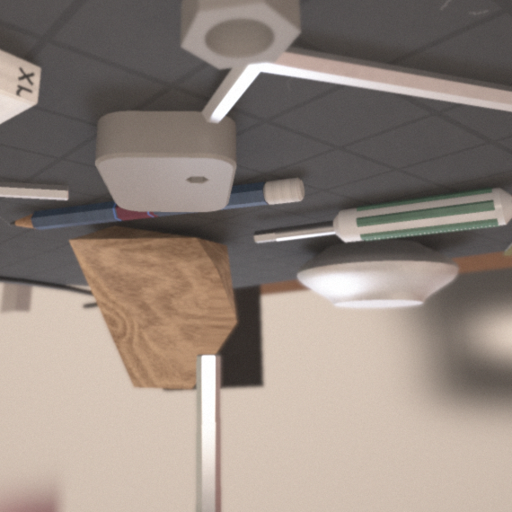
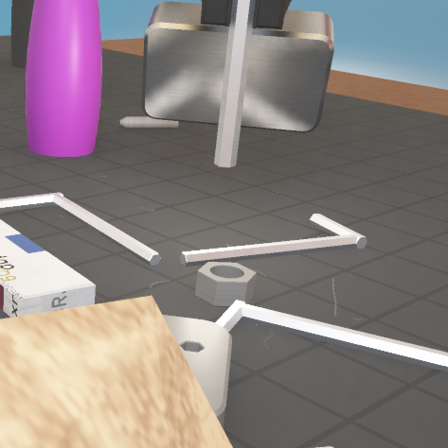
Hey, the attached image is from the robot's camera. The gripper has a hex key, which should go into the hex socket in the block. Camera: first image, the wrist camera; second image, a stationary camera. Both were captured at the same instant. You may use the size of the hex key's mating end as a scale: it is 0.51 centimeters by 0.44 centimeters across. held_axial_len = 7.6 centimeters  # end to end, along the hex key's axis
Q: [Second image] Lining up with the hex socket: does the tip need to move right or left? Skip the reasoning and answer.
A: Left
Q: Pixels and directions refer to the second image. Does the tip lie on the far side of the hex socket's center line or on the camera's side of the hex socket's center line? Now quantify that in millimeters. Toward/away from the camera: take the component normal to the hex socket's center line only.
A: 10.8 mm to the far side
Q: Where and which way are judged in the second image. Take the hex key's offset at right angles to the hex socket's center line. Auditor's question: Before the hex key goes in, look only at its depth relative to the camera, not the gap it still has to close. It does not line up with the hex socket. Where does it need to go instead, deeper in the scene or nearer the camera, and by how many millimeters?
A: Nearer the camera, 10.8 mm
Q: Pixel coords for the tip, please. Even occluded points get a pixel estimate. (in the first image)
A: [208, 354]
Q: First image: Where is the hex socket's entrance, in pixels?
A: [197, 180]
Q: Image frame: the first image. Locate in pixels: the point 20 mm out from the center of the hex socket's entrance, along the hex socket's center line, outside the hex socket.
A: [196, 256]
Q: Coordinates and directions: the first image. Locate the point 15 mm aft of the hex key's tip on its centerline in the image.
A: [208, 430]
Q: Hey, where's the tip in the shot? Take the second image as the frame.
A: [224, 165]
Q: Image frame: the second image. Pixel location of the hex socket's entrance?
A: [192, 346]
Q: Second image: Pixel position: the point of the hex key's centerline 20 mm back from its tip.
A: [234, 80]
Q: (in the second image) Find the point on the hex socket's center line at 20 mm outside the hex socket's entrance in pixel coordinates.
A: [200, 271]
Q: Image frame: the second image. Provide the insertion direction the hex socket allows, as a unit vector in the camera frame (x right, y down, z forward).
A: [-0.05, 0.92, 0.39]
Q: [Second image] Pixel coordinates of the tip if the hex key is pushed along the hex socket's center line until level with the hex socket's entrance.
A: [205, 328]
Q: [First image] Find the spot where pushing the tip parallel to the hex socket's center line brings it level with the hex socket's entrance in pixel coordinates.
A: [208, 165]
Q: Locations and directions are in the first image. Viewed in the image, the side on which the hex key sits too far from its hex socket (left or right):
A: Right
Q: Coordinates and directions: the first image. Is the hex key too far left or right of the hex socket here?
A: right
